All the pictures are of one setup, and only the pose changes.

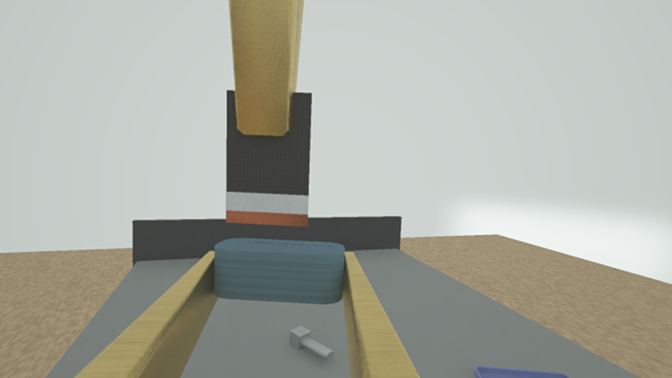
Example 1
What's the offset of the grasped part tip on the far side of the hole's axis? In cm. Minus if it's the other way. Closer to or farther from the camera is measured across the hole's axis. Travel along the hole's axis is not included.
-0.71
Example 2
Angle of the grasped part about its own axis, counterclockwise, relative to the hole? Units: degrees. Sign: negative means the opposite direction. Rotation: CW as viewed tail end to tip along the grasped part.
-0.5
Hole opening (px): (292, 244)
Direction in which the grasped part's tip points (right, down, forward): [-0.04, 0.99, 0.11]

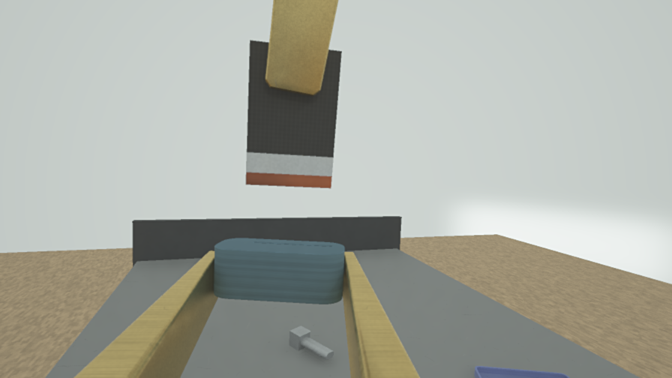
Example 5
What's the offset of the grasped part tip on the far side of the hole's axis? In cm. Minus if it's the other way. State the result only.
-1.00
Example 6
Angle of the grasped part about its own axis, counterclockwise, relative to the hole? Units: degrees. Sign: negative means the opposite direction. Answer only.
13.4
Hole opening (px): (292, 244)
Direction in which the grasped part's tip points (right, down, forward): [-0.08, 0.98, 0.20]

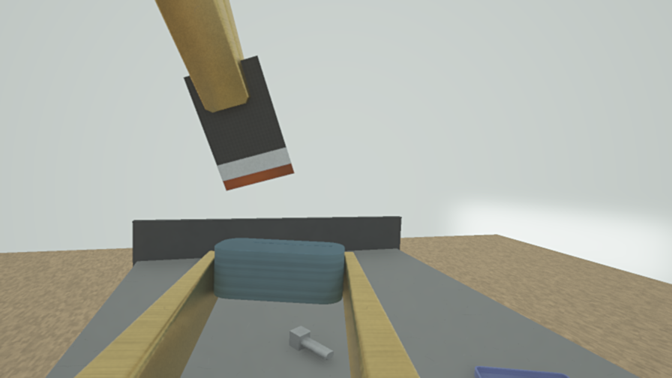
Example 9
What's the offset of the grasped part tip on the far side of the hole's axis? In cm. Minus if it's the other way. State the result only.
1.11
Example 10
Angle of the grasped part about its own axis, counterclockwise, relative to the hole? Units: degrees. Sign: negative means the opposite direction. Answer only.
-0.2
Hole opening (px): (292, 244)
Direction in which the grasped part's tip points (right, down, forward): [0.26, 0.92, 0.28]

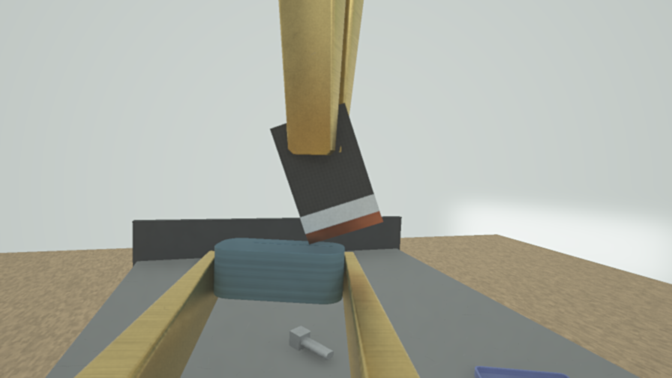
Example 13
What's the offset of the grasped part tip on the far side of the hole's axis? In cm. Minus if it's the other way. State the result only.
-0.22
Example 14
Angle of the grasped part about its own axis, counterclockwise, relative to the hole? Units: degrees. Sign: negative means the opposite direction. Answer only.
-1.5
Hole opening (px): (292, 244)
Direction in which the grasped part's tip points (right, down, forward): [0.31, 0.95, 0.08]

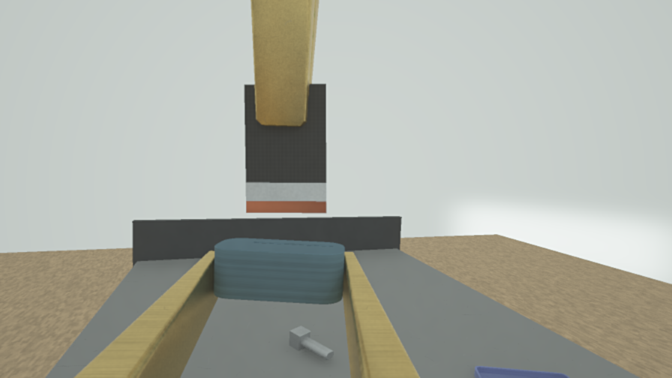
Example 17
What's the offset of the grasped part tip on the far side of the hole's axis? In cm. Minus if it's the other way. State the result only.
-0.51
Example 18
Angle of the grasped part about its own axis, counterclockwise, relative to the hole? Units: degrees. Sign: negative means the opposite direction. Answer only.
0.0
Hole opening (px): (292, 244)
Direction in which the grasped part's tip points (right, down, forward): [0.00, 1.00, 0.07]
